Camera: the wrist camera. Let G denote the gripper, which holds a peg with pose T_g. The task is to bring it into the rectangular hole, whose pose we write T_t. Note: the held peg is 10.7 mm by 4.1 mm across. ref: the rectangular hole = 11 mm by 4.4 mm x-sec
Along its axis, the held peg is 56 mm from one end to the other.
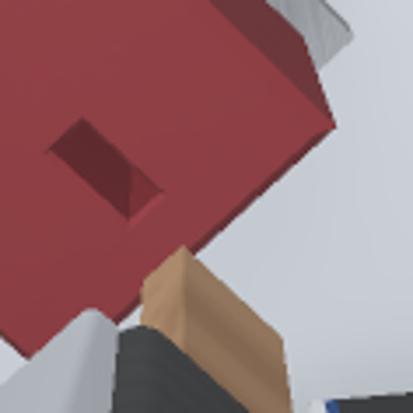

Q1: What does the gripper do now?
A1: Move the peg 9 mm left and 4 mm away from the camera. Then slide it straight in.
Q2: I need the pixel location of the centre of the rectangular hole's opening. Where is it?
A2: (105, 174)
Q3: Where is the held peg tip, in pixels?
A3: (213, 309)
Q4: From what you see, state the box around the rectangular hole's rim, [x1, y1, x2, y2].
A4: [51, 123, 159, 223]
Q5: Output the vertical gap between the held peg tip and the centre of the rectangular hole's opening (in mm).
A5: 29 mm
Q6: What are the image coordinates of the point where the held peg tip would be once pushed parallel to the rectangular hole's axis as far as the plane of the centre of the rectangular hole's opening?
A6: (200, 140)
